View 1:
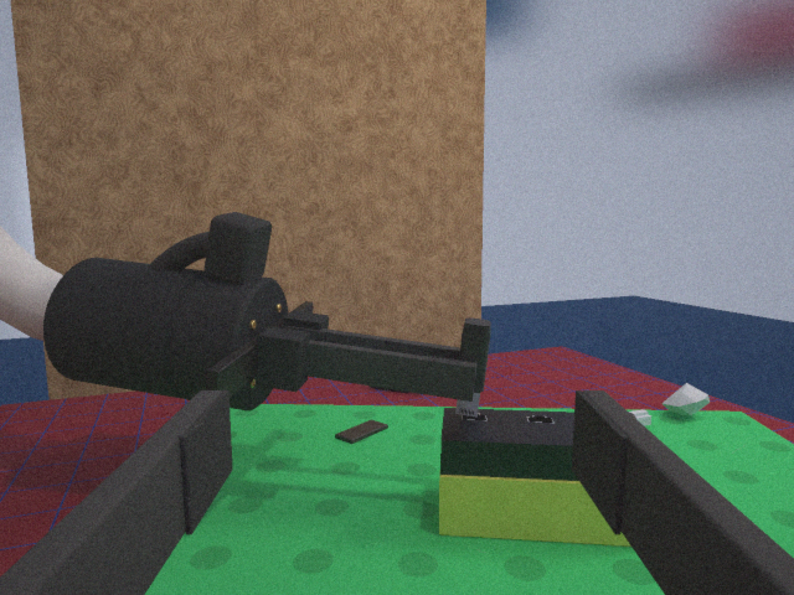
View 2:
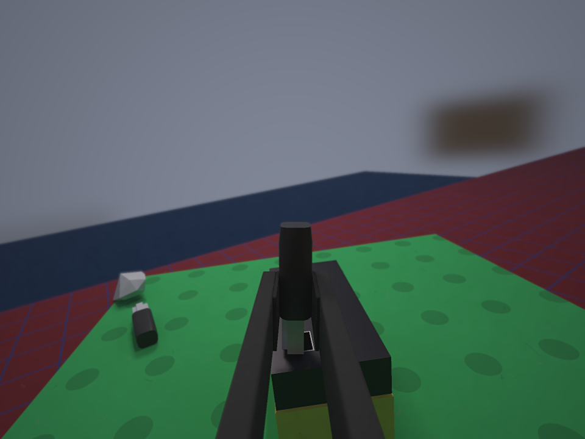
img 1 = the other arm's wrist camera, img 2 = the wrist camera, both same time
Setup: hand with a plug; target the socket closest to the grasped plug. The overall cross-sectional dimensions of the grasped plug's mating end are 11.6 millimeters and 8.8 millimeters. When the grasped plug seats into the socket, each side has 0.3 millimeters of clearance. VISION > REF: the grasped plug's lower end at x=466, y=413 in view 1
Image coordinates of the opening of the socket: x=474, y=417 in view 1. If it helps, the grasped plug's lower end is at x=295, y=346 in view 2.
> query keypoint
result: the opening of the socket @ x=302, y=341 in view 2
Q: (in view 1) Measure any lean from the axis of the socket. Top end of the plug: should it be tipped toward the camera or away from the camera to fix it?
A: away

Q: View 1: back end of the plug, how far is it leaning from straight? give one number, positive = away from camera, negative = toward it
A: -6°

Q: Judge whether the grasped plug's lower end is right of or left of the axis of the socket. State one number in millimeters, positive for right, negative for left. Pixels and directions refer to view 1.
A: -4.0

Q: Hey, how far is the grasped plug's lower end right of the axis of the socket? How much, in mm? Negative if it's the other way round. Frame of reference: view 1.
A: -4.0

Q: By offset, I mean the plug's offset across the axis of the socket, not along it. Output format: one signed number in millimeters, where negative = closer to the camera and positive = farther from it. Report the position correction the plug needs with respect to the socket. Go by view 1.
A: -3.4

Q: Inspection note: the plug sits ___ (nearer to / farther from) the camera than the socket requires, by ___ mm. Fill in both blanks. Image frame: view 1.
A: Farther from, 3.4 mm

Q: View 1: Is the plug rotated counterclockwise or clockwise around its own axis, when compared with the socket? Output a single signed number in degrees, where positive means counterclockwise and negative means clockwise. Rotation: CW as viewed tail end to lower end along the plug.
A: -4

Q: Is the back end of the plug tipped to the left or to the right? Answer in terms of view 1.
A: right

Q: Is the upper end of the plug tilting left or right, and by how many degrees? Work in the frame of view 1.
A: Right, 6 degrees

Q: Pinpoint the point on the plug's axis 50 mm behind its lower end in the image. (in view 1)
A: x=477, y=324

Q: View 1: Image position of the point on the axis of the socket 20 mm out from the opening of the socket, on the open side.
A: x=474, y=381

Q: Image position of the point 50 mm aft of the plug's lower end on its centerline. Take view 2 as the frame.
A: x=295, y=228

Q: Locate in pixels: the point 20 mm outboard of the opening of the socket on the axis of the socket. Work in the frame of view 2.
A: x=298, y=300

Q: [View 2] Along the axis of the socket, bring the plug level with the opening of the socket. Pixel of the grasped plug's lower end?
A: x=295, y=348

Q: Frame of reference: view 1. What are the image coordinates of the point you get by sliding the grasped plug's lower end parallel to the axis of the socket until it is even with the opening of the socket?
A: x=466, y=415

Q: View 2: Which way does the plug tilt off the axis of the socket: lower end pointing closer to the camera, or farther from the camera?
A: closer

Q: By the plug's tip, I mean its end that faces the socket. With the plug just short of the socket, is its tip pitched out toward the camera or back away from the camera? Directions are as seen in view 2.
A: Out toward the camera

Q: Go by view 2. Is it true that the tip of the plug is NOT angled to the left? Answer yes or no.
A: no
